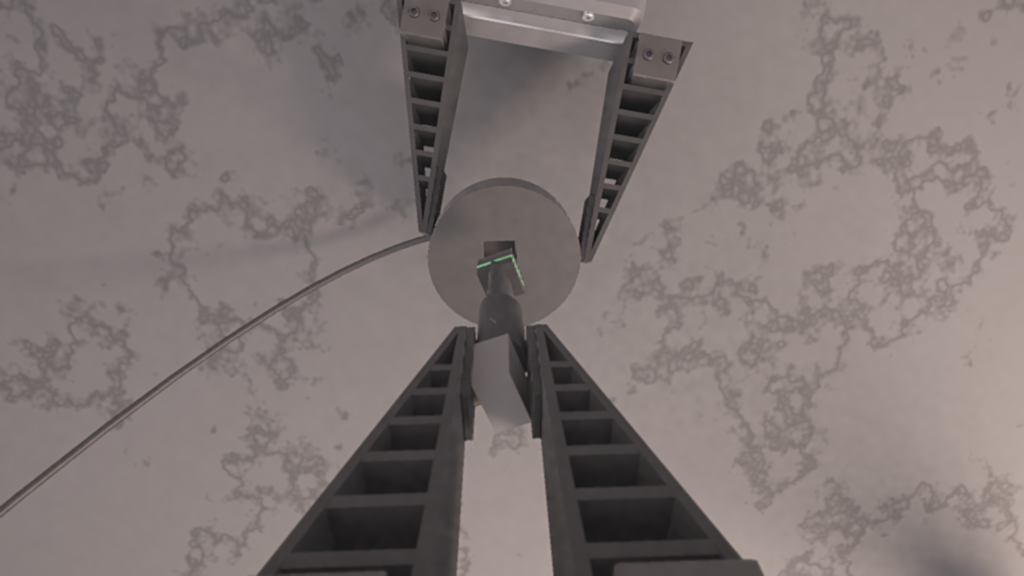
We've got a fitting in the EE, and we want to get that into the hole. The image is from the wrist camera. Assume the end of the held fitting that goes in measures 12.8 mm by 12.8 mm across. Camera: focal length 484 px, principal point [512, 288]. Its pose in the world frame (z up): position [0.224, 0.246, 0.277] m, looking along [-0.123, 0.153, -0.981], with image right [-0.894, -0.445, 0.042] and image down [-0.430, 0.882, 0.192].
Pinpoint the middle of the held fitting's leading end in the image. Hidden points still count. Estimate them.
[500, 268]
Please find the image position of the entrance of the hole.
[500, 256]
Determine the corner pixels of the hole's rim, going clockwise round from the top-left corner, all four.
[483, 242], [515, 240], [516, 270], [485, 272]
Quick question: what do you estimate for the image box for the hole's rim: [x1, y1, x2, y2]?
[483, 240, 516, 272]
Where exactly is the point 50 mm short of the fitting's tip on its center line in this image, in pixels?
[501, 345]
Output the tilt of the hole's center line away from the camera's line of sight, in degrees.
20°
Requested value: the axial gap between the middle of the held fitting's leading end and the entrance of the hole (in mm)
21.4 mm
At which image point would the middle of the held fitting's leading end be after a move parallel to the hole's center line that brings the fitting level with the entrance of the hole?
[500, 248]
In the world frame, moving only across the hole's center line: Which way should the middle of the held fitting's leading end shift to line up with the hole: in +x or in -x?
-x
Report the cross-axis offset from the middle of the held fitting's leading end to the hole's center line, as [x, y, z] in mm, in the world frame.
[-1.5, 2.8, -0.7]
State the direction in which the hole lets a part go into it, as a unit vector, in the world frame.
[0.09, -0.20, -0.97]
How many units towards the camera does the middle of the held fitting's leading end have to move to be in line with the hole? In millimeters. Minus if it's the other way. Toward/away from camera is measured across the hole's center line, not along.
-3.3
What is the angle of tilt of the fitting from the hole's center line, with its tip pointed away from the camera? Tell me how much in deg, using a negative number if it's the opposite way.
-3
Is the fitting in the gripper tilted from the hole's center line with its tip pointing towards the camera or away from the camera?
towards
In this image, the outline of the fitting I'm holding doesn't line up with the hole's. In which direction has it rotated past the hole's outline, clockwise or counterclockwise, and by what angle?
Counterclockwise, 18°.
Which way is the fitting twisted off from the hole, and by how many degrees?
Counterclockwise, 18°
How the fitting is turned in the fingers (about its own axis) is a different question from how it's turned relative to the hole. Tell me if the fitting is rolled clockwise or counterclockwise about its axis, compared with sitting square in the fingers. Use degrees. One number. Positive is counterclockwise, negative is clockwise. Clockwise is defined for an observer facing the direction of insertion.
19
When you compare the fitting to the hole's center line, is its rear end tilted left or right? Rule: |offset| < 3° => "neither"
neither
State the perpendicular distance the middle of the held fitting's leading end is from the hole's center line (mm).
3.3 mm
